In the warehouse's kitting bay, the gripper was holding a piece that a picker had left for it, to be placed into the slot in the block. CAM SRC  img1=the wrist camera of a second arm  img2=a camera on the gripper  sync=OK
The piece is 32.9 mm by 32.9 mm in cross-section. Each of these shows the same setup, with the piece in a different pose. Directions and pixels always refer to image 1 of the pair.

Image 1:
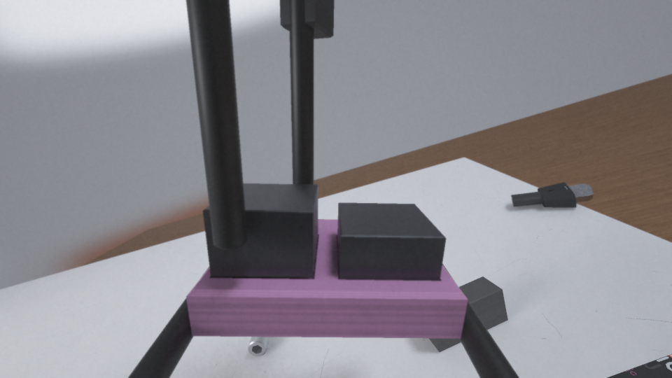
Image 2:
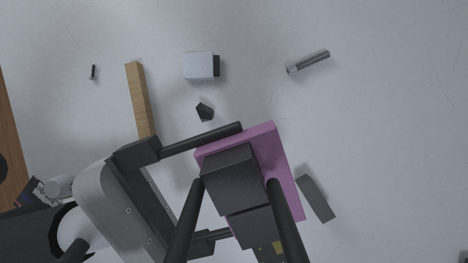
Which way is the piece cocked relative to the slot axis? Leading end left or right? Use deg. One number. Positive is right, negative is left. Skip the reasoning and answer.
0
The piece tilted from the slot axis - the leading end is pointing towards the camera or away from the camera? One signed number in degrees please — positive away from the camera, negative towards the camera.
0
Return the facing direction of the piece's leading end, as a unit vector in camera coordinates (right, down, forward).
[-0.02, 0.96, 0.28]

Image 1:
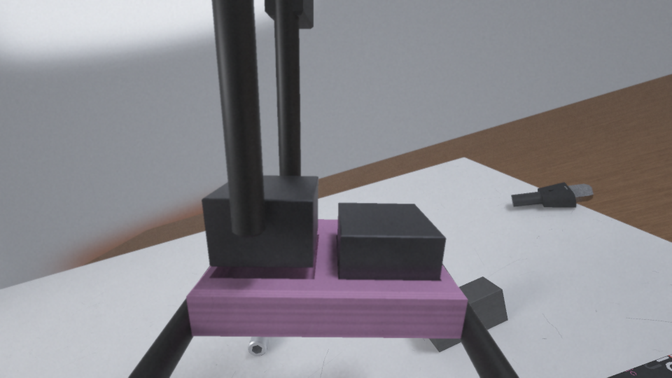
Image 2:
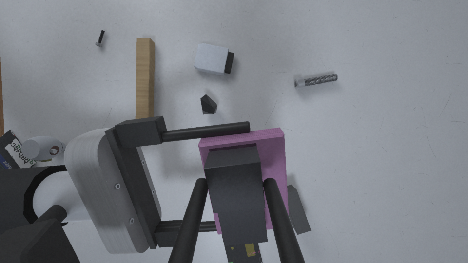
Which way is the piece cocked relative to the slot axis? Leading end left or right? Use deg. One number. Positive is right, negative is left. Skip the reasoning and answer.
0
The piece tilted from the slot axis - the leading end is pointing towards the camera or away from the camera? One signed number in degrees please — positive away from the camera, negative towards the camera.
0
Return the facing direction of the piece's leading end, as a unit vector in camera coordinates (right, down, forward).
[-0.02, 0.96, 0.28]

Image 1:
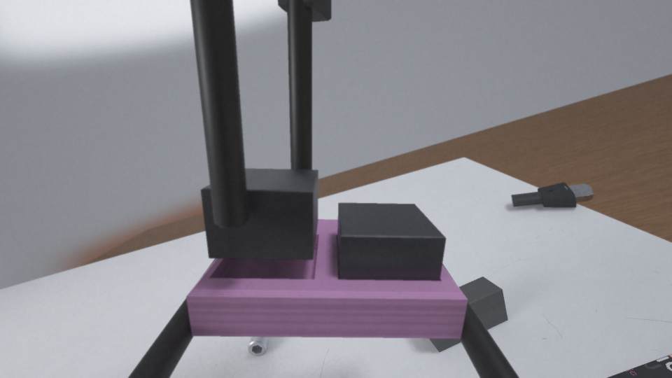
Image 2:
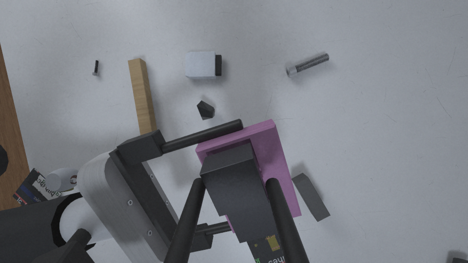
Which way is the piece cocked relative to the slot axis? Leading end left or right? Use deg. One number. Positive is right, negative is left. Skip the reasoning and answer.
0
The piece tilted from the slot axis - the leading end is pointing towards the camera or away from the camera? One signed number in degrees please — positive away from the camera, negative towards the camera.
0
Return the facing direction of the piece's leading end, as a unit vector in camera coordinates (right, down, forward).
[-0.02, 0.96, 0.27]
